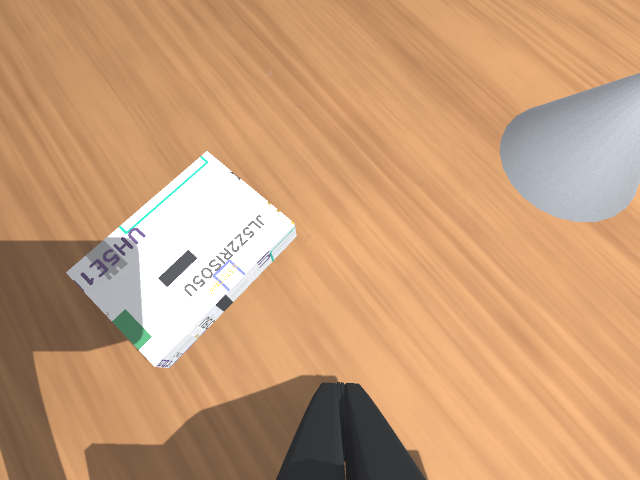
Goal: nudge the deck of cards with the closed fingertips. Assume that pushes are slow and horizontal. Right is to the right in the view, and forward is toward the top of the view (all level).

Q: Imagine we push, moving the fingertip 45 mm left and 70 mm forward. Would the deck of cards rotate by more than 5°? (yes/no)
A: yes

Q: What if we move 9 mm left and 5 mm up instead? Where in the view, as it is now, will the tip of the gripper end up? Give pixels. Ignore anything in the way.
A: (319, 397)
